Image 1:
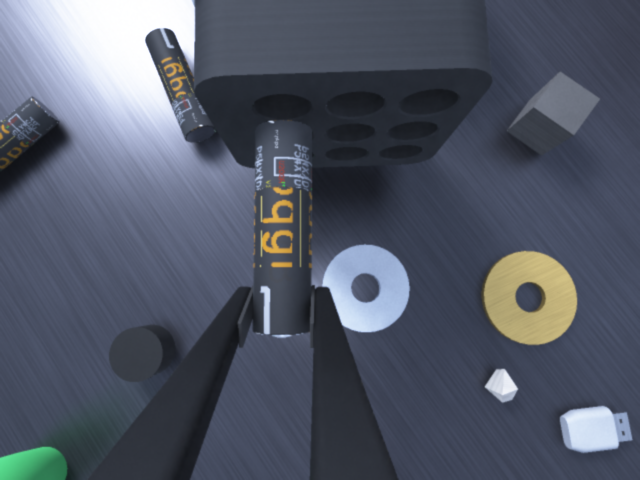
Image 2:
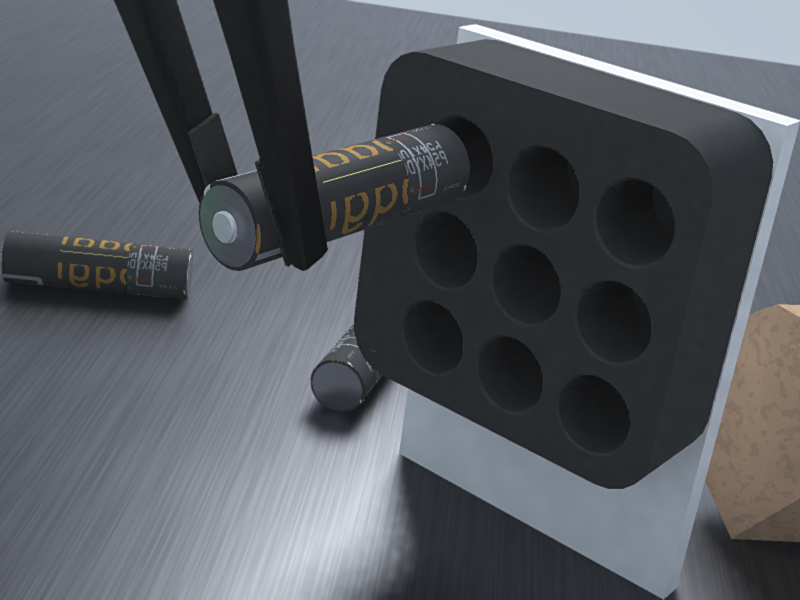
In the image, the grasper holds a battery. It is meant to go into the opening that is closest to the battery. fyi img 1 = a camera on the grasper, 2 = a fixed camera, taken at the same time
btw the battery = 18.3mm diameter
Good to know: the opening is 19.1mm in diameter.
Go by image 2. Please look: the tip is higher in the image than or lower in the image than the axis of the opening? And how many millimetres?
0 mm
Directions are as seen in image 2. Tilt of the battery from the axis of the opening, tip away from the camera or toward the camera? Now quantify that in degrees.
Toward, 2 deg
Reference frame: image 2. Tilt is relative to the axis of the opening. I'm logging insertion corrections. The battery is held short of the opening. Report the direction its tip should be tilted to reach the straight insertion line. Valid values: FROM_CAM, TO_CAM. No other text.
FROM_CAM
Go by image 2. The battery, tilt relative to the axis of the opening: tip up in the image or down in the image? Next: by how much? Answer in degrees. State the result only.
Up, 1 deg
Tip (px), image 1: (284, 129)
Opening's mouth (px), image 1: (282, 108)
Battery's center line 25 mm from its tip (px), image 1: (283, 205)
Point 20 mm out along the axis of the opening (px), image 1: (284, 167)
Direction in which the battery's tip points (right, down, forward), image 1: [0.00, -0.99, 0.10]
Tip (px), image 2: (440, 163)
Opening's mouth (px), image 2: (458, 158)
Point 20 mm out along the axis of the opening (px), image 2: (404, 173)
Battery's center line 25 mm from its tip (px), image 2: (366, 185)
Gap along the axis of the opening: 7 mm
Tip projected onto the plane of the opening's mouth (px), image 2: (459, 157)
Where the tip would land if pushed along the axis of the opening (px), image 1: (283, 108)
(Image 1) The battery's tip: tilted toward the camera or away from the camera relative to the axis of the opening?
Toward
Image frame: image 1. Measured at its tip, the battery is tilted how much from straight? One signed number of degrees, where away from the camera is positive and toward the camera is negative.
-2°
